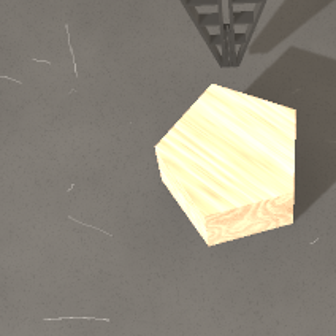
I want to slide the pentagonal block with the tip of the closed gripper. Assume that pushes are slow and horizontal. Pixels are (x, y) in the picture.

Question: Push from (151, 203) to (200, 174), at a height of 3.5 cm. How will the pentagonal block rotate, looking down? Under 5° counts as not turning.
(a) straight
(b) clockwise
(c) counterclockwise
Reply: a
